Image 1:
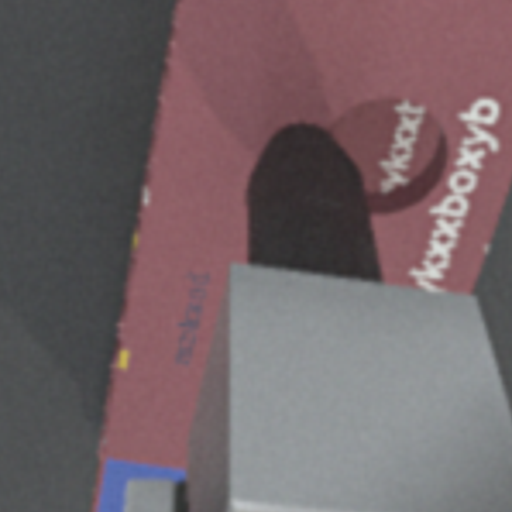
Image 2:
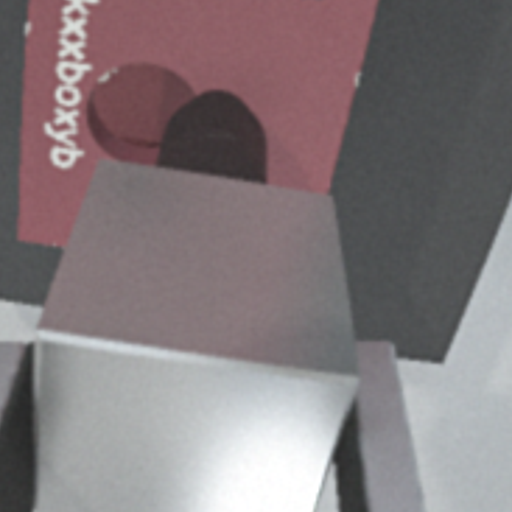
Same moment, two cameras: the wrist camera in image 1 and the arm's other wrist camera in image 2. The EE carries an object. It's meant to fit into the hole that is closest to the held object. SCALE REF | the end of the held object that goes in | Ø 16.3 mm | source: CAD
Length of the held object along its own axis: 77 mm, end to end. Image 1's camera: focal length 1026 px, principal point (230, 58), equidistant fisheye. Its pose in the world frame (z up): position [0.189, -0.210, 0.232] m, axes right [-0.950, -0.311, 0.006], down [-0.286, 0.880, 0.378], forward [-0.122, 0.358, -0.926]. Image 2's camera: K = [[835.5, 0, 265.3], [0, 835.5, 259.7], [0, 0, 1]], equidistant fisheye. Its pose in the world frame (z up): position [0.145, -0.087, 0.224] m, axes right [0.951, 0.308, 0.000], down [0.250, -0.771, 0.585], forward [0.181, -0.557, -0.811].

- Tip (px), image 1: (301, 155)
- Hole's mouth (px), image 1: (383, 158)
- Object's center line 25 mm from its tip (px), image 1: (313, 258)
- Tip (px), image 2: (217, 121)
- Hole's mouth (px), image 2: (143, 116)
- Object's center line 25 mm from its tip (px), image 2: (208, 191)
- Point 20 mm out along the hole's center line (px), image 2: (126, 177)
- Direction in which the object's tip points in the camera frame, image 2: [-0.01, -0.54, 0.84]
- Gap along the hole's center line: 0 mm
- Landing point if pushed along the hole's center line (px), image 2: (217, 119)
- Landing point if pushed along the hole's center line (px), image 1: (300, 154)
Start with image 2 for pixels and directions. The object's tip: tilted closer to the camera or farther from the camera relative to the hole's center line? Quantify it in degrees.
3.4° farther
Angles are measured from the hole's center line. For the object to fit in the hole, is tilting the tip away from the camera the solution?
No
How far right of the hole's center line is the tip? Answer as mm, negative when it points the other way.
12
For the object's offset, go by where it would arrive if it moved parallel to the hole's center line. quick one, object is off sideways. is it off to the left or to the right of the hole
to the right
